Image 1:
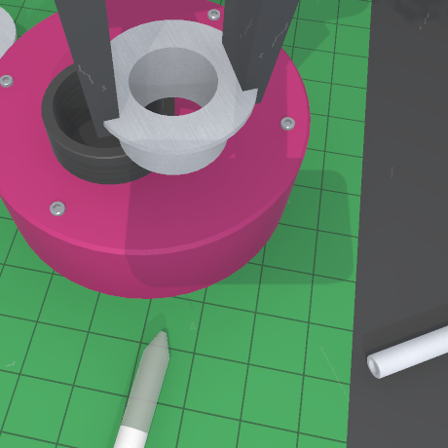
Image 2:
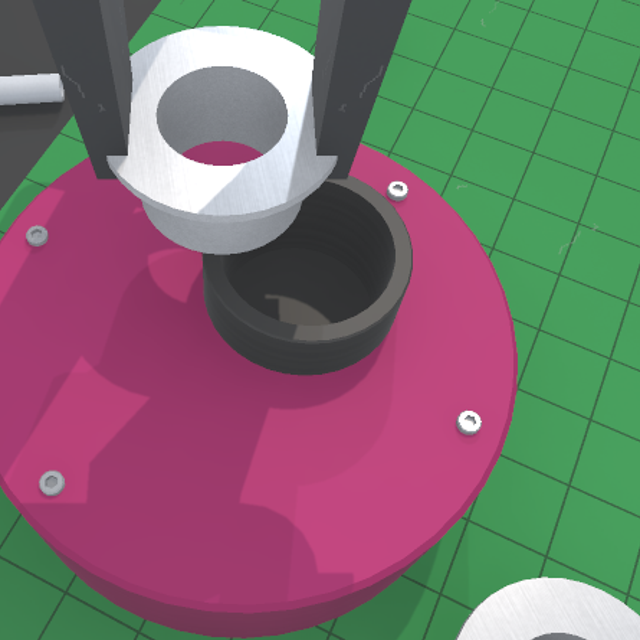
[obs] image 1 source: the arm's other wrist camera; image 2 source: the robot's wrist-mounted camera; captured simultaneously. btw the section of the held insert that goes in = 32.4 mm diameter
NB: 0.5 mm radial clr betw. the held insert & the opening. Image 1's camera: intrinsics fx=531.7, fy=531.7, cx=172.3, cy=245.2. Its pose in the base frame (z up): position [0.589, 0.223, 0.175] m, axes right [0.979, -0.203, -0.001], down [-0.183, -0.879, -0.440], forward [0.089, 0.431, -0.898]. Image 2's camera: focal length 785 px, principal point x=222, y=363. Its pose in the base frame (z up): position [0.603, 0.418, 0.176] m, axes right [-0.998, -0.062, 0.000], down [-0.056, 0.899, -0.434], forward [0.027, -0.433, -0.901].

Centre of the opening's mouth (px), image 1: x=108, y=102
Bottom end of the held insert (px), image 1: x=173, y=128
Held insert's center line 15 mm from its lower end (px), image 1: x=173, y=92
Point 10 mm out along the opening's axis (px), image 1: x=104, y=78
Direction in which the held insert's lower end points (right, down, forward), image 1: [0.00, 0.43, 0.90]
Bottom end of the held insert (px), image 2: x=222, y=186
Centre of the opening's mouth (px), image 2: x=307, y=248
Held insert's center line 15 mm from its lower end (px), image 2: x=222, y=132
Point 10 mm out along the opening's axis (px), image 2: x=313, y=216
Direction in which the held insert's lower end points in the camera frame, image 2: [0.00, 0.44, 0.90]
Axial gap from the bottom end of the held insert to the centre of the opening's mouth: 0.3 mm
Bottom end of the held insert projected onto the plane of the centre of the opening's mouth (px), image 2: x=222, y=187
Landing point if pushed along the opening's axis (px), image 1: x=173, y=128
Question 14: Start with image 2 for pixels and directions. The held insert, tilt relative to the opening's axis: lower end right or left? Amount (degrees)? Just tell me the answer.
0°
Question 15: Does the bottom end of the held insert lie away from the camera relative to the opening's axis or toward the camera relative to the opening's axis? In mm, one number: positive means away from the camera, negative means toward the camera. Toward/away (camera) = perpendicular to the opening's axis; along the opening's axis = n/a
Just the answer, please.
13.1
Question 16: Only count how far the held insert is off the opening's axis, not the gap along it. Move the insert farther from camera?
No
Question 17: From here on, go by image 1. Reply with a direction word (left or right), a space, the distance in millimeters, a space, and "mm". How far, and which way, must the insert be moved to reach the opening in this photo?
left 18.5 mm
